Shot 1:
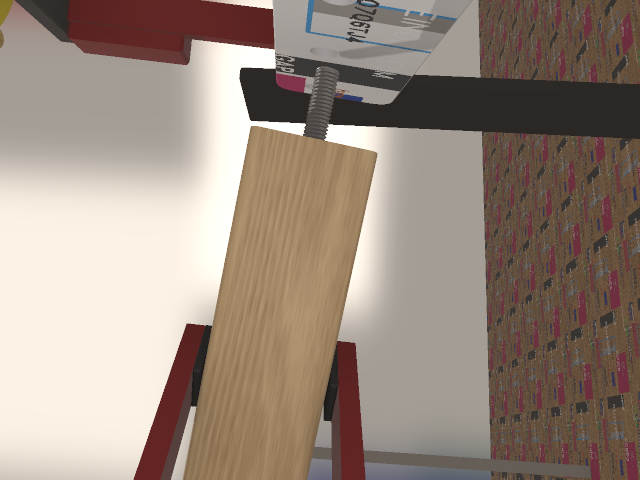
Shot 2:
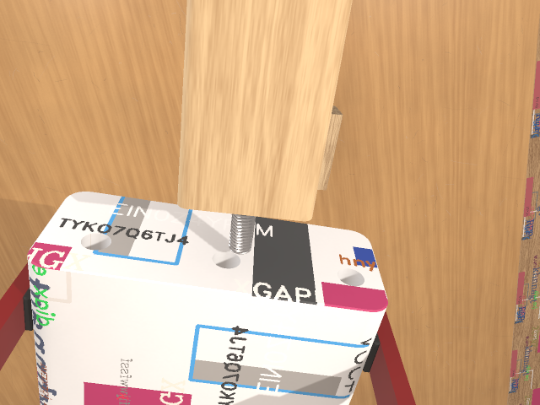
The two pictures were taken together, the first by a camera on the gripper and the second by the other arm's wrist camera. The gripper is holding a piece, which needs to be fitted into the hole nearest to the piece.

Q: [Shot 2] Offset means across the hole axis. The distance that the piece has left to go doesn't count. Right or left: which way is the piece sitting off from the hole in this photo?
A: right
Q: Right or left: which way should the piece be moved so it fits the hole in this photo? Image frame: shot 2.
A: left
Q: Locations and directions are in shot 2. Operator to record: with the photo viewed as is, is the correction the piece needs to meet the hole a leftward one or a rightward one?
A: Leftward
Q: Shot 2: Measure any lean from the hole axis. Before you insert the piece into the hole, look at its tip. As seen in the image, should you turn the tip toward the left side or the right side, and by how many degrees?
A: The left side, 3 degrees
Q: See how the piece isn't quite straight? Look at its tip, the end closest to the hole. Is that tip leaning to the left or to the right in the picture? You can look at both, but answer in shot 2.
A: Right
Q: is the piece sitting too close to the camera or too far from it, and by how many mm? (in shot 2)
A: too far from the camera, 1.6 mm
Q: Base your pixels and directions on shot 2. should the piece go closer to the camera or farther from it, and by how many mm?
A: closer to the camera, 1.6 mm
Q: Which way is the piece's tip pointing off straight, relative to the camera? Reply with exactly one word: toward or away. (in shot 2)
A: away
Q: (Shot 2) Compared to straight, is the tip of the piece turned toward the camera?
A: No
